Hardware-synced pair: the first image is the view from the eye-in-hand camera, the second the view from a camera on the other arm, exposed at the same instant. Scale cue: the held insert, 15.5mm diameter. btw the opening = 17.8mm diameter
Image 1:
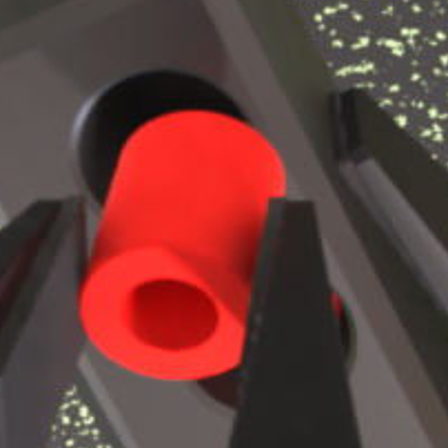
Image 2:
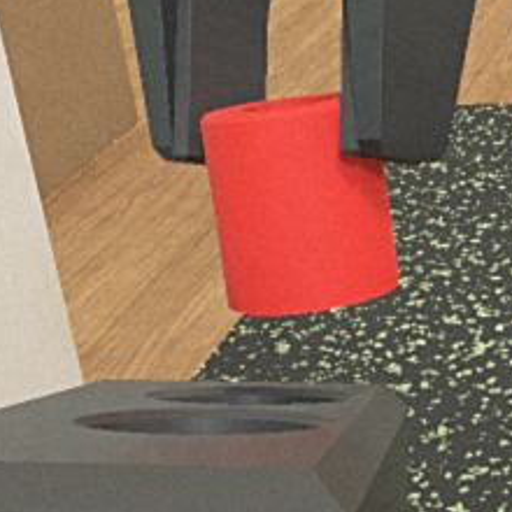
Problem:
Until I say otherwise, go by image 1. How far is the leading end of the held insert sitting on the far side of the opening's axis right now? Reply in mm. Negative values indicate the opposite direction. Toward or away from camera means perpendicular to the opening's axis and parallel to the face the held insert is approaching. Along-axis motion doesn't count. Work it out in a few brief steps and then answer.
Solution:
Image 1: leading end at [201, 178], opening at [165, 157]
Image 2: leading end at [314, 291], opening at [252, 394]
Let g be the gap along the axis, d the offset away from image 1's camera, and s the offset to the right in image 1
s ≈ 4.0 mm
In image 1 it looks 0.8 mm out along the axis: 0.44 g + 0.9 d - 0.03 s = 0.8
In image 2 it looks 9.1 mm out along the axis: 1.0 g - 0.05 d - 0.07 s = 9.1
Solving: g = 9.2 mm, d = -3.5 mm
So: -3.5

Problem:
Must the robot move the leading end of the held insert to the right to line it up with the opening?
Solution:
No

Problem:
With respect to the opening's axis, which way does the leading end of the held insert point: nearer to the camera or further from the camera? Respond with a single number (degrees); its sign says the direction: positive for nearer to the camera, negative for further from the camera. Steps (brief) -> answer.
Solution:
If it were straight, the held insert would be seen about 27° from end-on
It's seen about 41° from end-on
Its tail end leans 41 - 27 = 14° further from the camera, so its leading end points nearer to the camera
So: +14

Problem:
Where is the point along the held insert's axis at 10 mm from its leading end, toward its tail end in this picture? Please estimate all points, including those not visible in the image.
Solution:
[183, 254]

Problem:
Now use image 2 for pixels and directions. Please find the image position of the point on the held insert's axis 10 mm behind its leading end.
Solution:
[298, 182]

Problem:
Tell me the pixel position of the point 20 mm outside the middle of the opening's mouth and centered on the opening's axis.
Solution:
[257, 171]

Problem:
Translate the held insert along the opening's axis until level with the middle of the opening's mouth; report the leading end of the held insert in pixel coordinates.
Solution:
[312, 396]

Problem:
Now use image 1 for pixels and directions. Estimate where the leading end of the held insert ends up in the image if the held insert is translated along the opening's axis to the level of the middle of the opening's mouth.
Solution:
[213, 137]
